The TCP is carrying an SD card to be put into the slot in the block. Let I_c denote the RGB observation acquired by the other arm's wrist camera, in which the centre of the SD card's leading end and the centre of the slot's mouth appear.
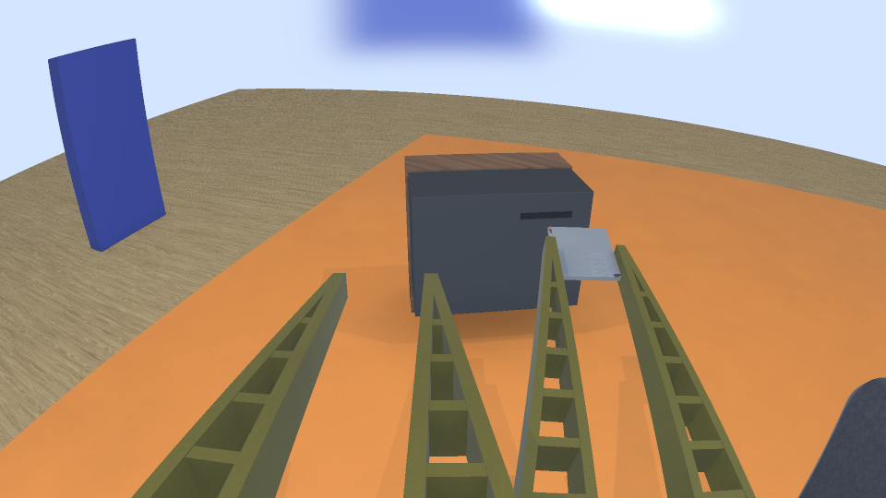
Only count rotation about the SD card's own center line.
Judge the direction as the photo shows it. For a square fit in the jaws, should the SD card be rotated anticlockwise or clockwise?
Clockwise

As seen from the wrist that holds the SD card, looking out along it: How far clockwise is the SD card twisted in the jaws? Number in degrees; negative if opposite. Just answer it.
-6.2

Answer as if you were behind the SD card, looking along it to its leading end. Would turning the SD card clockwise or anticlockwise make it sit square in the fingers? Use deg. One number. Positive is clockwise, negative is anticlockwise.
6.2
